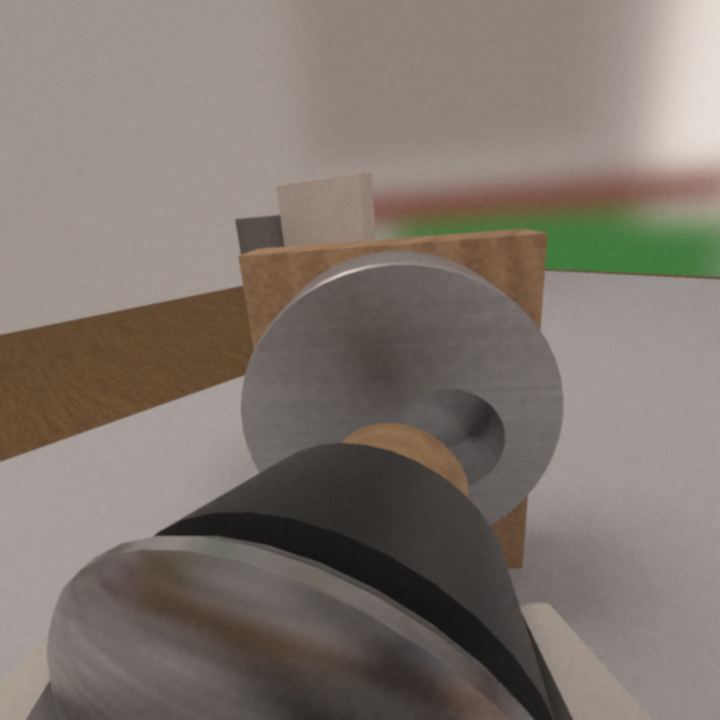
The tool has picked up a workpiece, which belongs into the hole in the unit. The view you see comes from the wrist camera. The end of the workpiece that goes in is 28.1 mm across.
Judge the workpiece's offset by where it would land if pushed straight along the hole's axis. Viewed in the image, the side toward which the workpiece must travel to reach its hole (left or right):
Right
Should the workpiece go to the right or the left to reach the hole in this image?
The right
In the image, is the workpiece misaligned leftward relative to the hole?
Yes
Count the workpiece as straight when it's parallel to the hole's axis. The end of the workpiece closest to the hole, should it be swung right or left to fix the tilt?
It should be swung left.
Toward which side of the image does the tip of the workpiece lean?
Right
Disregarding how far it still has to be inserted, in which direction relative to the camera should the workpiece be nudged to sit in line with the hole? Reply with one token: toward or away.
away
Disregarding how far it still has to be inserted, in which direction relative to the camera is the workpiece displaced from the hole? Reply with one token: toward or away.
toward
